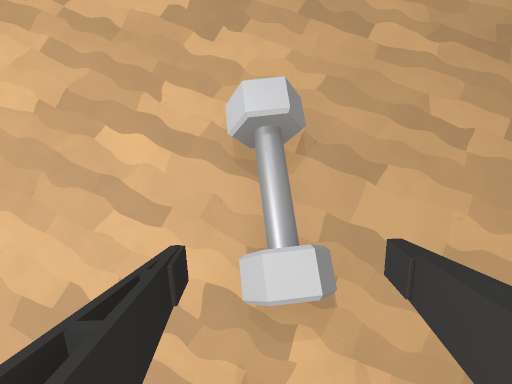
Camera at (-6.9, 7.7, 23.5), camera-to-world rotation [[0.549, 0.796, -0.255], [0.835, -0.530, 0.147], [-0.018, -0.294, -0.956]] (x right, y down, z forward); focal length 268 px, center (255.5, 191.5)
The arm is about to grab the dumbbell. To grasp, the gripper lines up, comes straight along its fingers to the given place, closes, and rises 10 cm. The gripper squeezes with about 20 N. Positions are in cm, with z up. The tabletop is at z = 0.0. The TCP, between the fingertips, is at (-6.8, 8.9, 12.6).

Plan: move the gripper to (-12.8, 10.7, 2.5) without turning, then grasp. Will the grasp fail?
No

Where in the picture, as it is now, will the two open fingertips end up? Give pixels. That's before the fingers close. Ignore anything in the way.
(203, 192) and (298, 189)

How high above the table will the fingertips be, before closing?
2.5 cm

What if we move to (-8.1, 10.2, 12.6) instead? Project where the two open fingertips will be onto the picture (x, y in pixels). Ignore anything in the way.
(201, 217) and (389, 211)

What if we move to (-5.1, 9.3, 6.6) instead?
(234, 287) and (366, 283)
